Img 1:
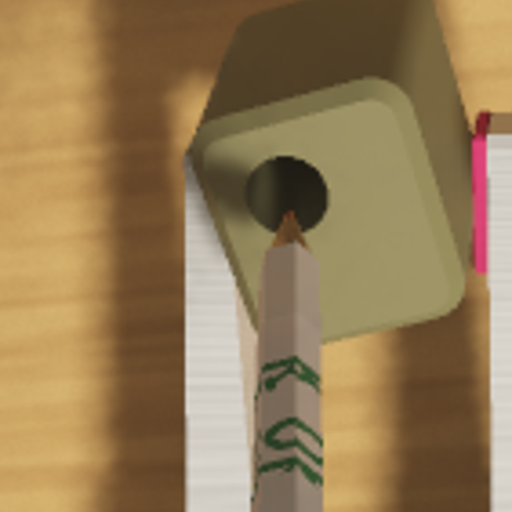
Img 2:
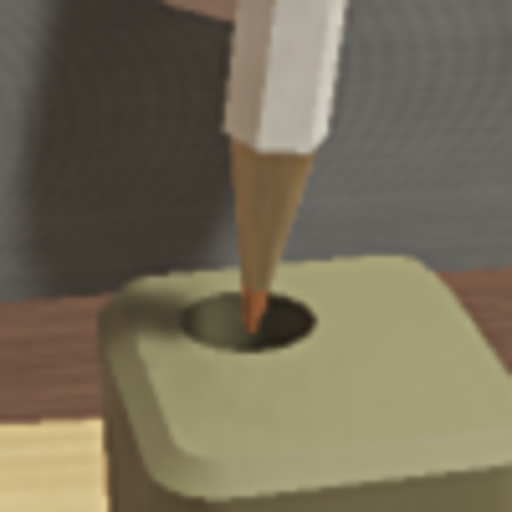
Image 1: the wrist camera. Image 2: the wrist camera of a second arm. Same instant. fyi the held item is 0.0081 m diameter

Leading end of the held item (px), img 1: (289, 213)
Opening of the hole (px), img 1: (286, 196)
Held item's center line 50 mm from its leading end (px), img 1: (288, 397)
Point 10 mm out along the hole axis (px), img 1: (277, 229)
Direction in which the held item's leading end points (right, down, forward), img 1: [-0.01, -0.61, 0.79]
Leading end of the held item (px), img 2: (250, 331)
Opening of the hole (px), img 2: (247, 320)
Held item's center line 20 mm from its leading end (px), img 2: (279, 95)
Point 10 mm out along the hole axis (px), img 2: (246, 207)
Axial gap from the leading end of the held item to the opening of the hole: 0.2 mm
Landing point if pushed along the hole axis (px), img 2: (250, 333)
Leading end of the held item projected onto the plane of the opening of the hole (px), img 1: (290, 212)
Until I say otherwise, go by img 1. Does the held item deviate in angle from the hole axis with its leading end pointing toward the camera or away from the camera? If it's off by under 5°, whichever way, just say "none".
none
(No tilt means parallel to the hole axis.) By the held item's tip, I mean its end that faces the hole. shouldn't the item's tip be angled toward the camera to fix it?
yes
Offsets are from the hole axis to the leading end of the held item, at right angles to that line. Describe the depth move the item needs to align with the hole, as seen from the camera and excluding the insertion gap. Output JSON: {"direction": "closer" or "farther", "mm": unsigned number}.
{"direction": "closer", "mm": 2.1}
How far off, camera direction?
2.1 mm too far from the camera.
